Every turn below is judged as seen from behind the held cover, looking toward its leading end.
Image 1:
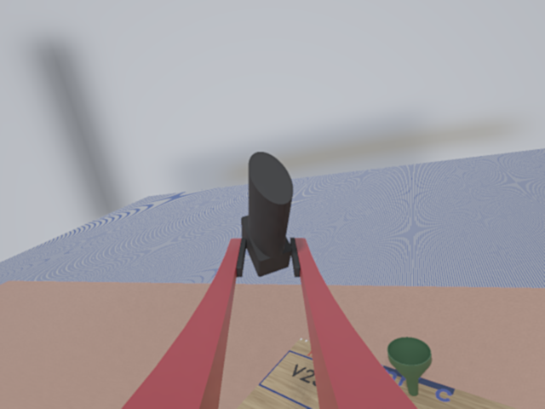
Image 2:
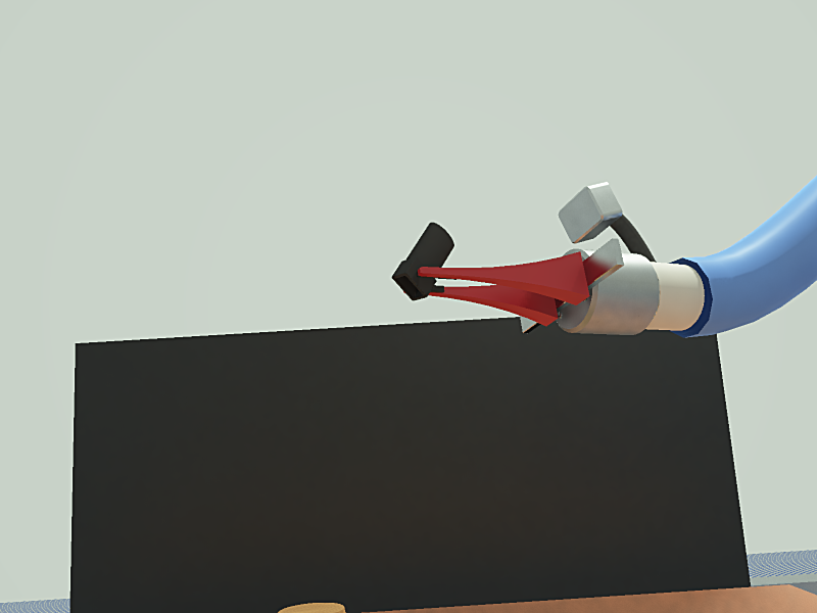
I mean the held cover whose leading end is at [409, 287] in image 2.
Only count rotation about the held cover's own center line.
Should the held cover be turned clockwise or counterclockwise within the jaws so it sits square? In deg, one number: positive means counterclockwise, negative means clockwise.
-22
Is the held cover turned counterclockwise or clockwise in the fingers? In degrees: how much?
22 deg counterclockwise
